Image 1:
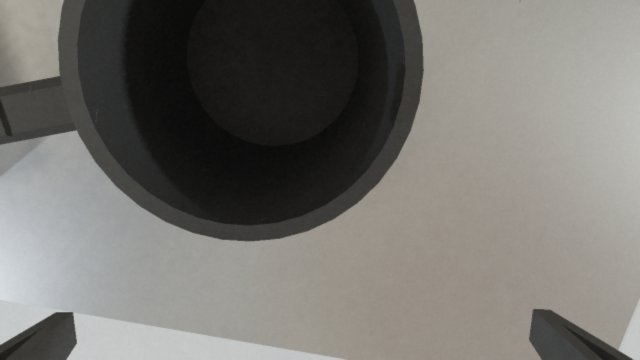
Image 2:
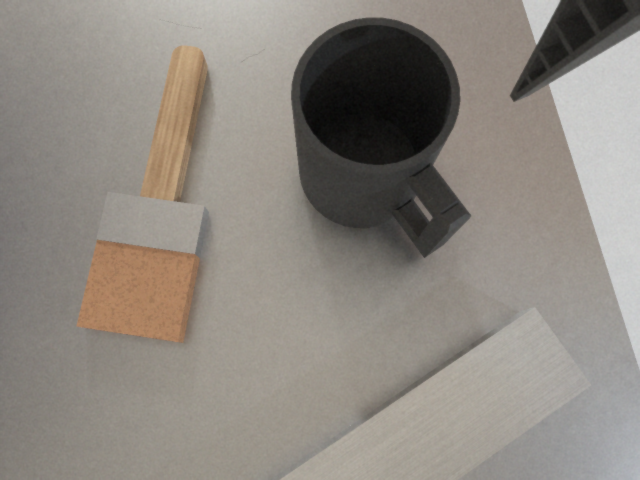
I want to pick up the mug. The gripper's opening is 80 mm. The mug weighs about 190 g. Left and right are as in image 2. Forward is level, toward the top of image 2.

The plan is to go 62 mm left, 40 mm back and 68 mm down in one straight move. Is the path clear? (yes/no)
no
